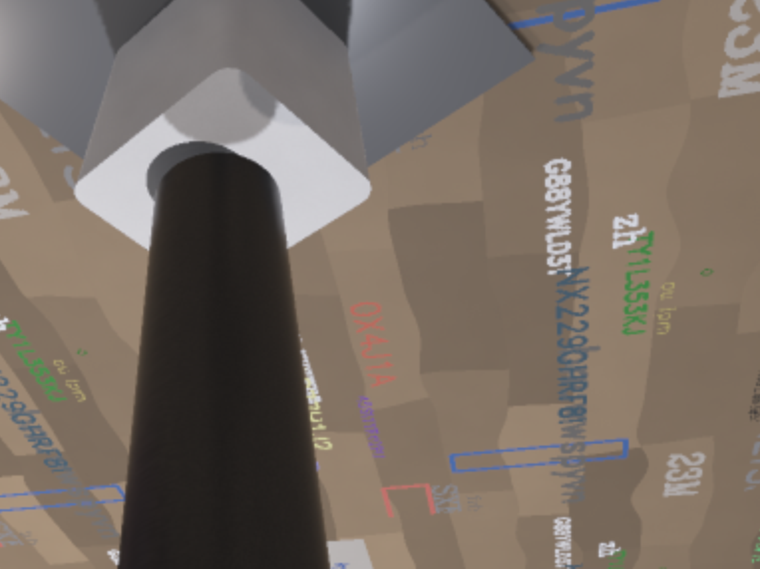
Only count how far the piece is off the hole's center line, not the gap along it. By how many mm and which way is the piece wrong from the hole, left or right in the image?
4.6 mm right

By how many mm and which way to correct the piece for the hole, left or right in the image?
4.6 mm left

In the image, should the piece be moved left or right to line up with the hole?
Left

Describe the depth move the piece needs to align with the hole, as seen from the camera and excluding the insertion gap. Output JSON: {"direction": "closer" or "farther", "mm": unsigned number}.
{"direction": "farther", "mm": 16.2}

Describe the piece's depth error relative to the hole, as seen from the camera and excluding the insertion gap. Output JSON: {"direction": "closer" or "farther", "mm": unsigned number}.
{"direction": "closer", "mm": 16.2}

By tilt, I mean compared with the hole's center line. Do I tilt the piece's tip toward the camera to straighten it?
Yes.

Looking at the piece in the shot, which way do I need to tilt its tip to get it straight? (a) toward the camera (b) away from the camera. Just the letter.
a

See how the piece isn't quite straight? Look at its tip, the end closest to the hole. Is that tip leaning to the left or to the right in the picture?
Left

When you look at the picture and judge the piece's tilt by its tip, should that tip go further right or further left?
The tip should go further right.
